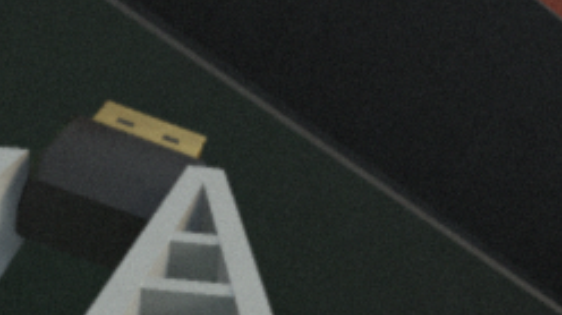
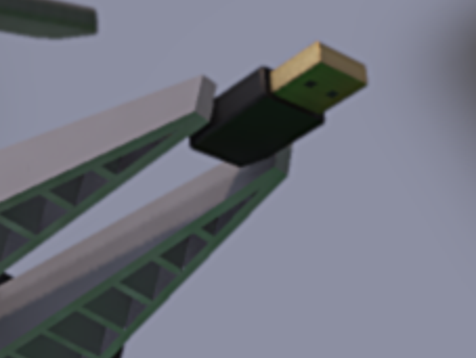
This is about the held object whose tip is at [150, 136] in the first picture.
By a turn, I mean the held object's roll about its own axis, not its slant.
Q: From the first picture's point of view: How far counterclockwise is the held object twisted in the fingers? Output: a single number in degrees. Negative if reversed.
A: -15.5

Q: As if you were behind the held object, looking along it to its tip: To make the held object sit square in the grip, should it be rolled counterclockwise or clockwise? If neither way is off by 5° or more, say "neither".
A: Counterclockwise
